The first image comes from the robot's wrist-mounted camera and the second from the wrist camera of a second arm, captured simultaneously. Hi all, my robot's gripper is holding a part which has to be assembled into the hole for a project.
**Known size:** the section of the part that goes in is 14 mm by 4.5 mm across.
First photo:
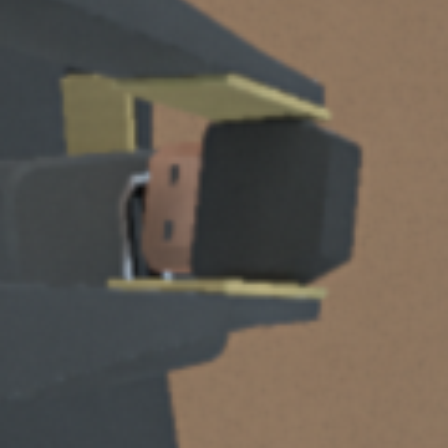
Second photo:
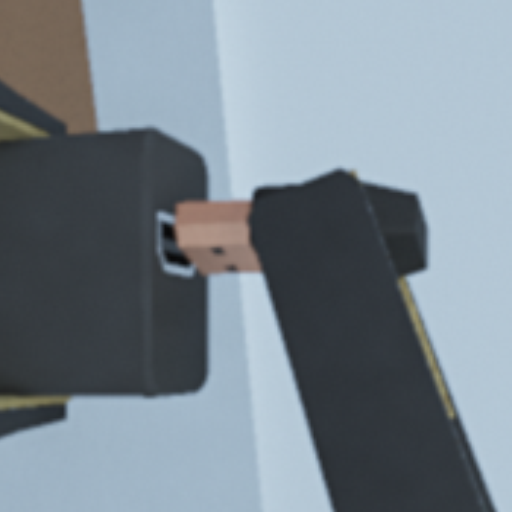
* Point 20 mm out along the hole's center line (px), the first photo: (278, 245)
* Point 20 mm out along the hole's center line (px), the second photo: (344, 238)
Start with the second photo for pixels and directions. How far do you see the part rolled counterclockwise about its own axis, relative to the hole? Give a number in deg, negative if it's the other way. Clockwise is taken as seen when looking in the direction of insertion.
-16
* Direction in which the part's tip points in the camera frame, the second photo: [-0.91, 0.00, 0.42]
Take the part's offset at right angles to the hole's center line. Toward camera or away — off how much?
5 mm toward the camera.
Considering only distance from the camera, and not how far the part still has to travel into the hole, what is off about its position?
It is too close to the camera
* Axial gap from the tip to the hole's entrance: 3 mm
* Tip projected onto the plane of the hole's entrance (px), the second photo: (166, 244)
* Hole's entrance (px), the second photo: (178, 246)
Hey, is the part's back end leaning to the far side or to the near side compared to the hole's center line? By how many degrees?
0°
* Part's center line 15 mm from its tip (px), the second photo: (319, 237)
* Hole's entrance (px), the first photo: (145, 247)
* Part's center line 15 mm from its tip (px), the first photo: (258, 203)
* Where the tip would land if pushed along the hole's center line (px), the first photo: (140, 207)
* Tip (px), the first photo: (158, 207)
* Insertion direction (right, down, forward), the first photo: [-0.76, -0.03, 0.65]
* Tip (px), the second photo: (190, 243)
